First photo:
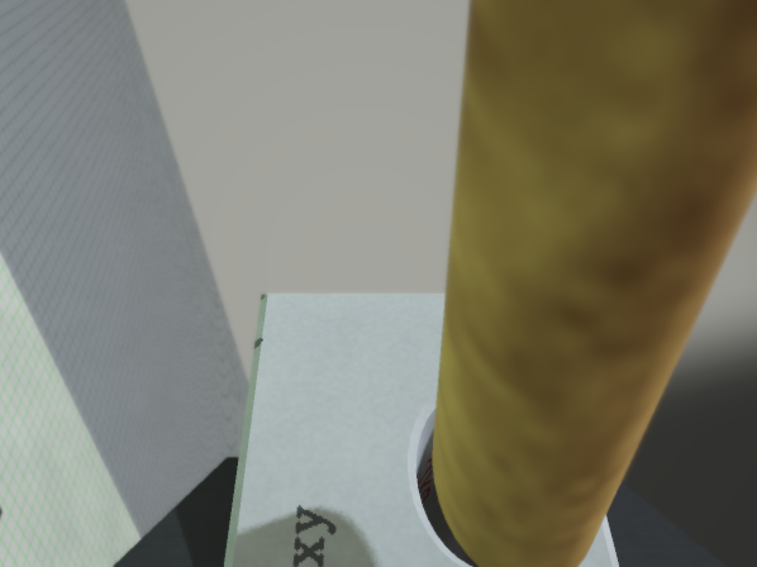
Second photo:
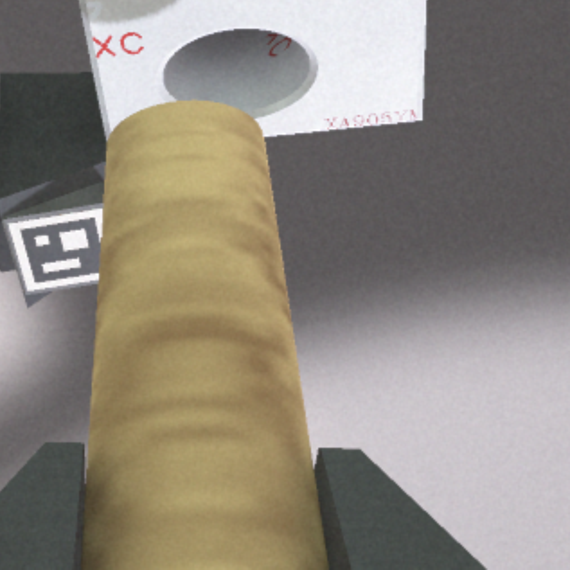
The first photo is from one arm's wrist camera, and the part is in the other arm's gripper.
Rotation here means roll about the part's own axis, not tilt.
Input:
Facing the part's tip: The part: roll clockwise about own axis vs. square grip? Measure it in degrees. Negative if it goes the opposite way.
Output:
6.2
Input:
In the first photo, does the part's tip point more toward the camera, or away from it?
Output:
Away
